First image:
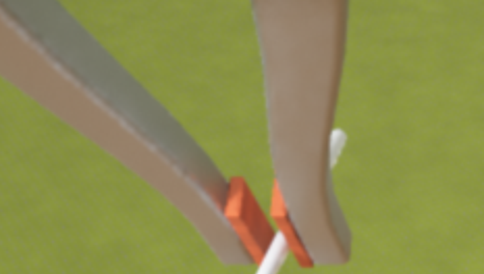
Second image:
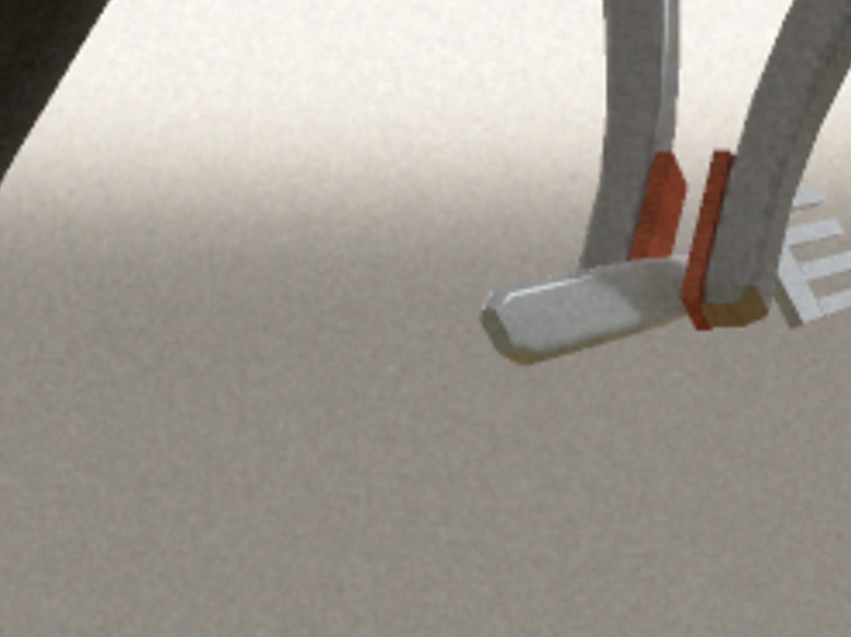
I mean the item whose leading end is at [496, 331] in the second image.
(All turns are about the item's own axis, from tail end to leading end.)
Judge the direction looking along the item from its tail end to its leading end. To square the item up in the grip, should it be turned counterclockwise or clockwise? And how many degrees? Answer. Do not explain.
counterclockwise, 28 deg
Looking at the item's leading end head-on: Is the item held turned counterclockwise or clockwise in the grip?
counterclockwise
